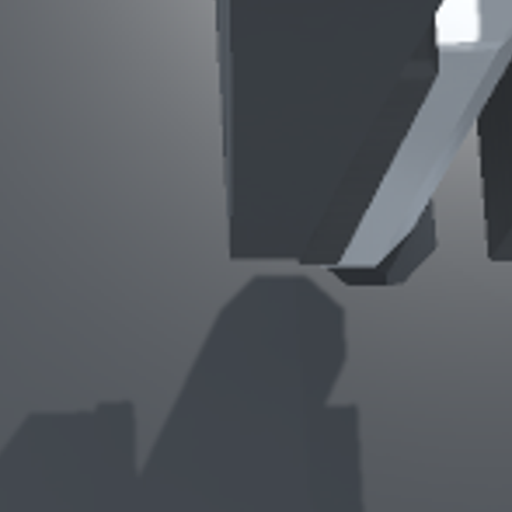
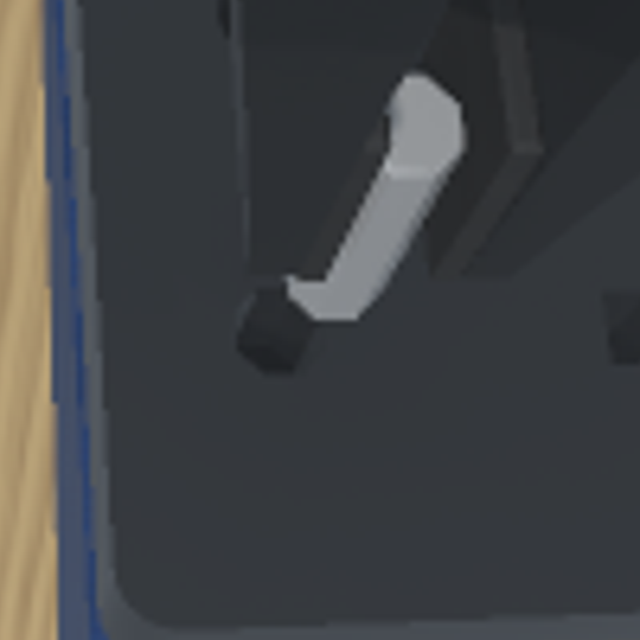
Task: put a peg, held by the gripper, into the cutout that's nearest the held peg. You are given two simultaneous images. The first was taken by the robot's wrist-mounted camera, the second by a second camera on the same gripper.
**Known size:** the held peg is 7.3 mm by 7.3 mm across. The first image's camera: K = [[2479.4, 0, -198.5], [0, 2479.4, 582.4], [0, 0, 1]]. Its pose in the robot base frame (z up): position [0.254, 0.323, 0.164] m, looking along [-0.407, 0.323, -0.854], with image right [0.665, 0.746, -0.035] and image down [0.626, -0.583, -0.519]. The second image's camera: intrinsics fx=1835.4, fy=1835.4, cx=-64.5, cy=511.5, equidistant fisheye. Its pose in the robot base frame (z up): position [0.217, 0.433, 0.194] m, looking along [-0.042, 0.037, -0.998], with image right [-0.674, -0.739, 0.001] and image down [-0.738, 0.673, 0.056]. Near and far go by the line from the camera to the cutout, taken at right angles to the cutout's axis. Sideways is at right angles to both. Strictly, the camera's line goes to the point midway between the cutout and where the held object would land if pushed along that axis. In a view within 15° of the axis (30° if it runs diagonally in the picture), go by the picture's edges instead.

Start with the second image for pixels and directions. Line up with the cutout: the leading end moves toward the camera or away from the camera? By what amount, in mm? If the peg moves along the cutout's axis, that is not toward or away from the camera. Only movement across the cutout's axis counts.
2.9 mm toward
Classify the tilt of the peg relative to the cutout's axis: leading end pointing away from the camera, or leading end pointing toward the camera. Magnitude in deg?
1° away
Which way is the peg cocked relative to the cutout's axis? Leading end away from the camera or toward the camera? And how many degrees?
1° away
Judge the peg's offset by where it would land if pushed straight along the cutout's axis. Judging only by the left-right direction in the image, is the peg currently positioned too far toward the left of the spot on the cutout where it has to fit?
No
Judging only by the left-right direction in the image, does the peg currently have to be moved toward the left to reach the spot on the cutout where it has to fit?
Yes
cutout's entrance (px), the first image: [370, 224]
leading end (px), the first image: [344, 207]
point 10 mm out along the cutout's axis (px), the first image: [405, 159]
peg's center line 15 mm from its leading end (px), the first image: [402, 91]
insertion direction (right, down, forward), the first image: [0.03, 0.22, 0.97]
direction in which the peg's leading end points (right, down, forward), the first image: [0.02, 0.24, 0.97]
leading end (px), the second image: [331, 277]
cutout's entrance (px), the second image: [280, 330]
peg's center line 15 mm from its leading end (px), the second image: [370, 199]
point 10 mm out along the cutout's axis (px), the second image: [303, 283]
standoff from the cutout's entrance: 7.1 mm
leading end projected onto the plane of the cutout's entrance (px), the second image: [314, 311]
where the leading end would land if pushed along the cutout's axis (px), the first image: [322, 252]
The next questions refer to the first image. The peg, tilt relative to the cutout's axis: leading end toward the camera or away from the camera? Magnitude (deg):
1° toward
